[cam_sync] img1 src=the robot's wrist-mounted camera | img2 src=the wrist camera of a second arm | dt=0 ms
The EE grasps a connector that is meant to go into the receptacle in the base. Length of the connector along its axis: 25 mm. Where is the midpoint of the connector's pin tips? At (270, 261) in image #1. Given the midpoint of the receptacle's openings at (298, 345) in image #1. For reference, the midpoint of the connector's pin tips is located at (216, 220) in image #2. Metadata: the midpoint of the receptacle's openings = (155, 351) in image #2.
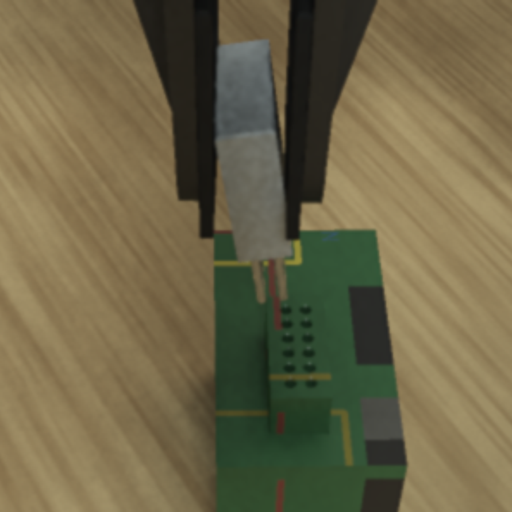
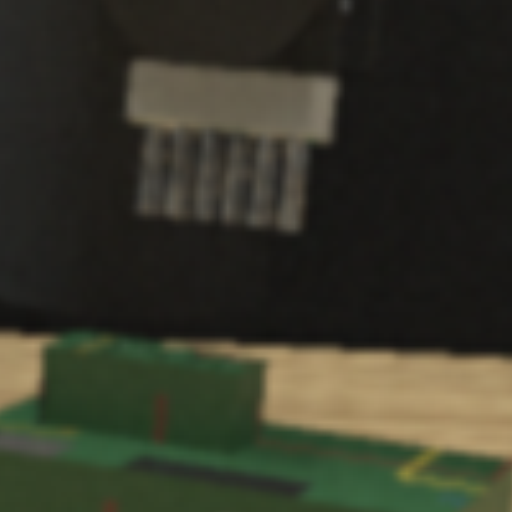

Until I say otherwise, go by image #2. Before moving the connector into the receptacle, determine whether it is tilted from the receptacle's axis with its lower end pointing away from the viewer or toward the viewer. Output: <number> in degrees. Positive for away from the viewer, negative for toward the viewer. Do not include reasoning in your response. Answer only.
-7.9
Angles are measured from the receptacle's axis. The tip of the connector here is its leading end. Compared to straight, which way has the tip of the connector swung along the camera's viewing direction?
Toward the camera
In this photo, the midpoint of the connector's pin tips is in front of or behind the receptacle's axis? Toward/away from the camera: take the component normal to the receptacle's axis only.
Behind
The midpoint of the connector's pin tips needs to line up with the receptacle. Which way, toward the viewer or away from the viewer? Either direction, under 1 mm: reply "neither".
Toward
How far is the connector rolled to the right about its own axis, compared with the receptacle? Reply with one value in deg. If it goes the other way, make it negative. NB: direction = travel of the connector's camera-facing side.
0.3
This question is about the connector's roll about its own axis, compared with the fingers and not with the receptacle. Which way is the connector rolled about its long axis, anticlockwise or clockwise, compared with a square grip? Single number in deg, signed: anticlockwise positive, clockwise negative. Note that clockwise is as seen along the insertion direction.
2.6
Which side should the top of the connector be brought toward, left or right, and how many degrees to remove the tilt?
Left, 2.6°
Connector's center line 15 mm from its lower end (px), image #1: (254, 162)
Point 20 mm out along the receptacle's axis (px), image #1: (306, 223)
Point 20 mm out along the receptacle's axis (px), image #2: (171, 116)
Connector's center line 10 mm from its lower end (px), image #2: (230, 104)
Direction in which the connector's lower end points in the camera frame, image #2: [-0.12, 0.99, 0.01]
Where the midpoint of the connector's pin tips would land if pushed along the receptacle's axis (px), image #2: (207, 350)
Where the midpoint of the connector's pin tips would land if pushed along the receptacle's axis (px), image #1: (267, 326)
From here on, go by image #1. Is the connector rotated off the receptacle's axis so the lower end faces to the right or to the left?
Right
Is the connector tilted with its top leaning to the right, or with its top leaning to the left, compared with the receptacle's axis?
Left
